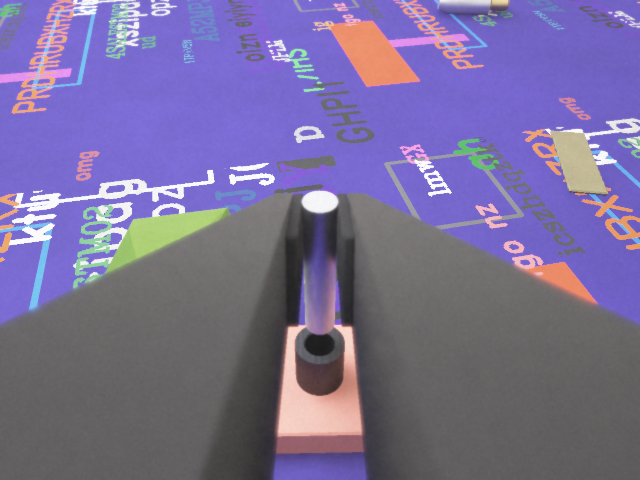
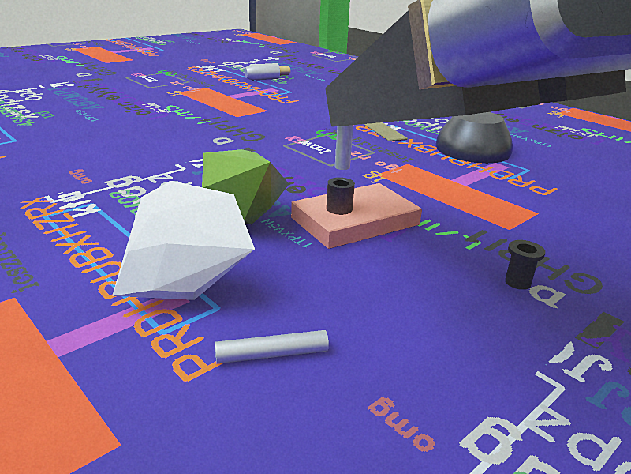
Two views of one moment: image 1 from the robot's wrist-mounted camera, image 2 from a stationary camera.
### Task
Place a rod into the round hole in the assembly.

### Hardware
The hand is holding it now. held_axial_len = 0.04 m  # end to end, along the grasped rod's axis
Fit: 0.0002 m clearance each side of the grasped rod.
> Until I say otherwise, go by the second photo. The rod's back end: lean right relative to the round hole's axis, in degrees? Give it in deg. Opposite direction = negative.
0
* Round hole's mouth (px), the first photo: (319, 343)
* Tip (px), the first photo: (319, 323)
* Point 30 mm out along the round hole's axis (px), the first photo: (320, 263)
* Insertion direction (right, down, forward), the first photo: [0.00, 0.75, 0.66]
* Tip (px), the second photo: (342, 167)
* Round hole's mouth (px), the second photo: (341, 182)
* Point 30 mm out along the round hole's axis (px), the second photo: (345, 124)
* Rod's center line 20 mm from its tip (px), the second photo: (345, 128)
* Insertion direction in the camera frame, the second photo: [-0.04, 0.88, 0.48]
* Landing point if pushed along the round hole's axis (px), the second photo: (341, 182)
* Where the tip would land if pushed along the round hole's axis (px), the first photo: (319, 343)
